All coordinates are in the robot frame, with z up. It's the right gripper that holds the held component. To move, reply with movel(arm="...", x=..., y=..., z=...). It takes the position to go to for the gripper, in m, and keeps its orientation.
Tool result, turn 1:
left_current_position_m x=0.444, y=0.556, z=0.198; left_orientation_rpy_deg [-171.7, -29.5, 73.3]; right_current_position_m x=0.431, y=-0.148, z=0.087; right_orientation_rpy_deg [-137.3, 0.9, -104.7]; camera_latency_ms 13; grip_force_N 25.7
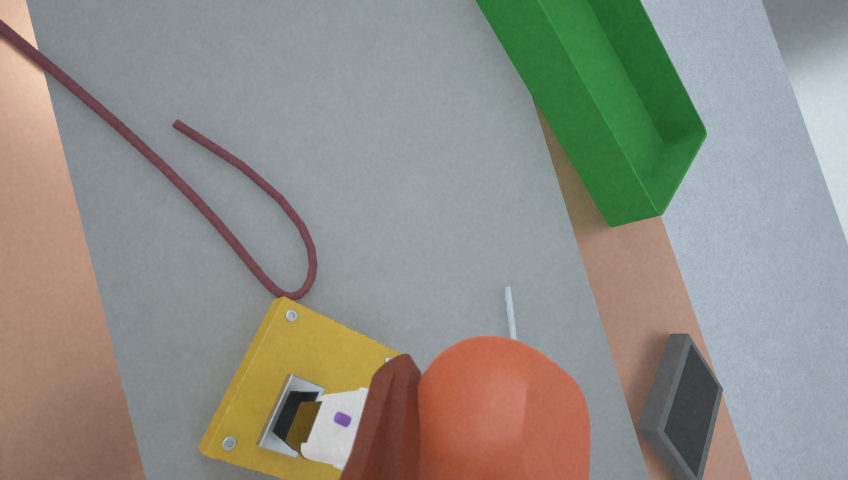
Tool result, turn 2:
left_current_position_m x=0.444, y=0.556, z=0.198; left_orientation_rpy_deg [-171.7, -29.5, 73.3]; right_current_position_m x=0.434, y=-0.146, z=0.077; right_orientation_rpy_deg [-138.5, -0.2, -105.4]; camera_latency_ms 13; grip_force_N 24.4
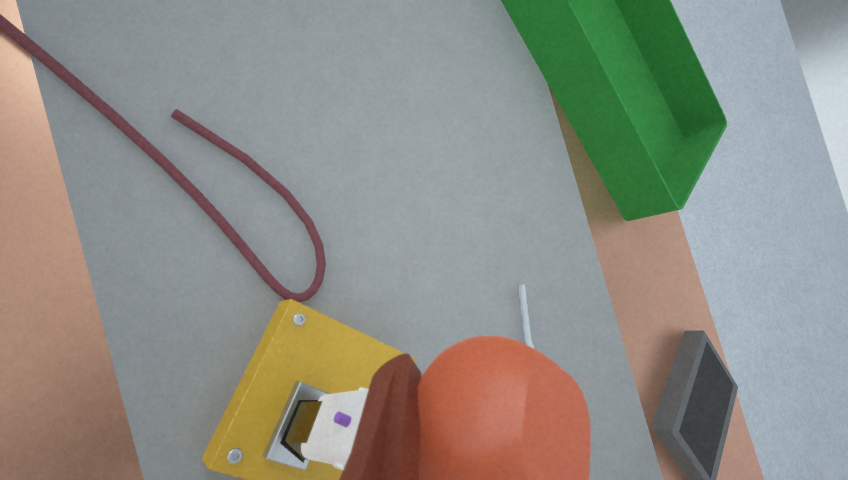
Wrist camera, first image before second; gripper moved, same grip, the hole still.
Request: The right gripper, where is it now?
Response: x=0.434, y=-0.146, z=0.077
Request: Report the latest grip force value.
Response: 24.4 N
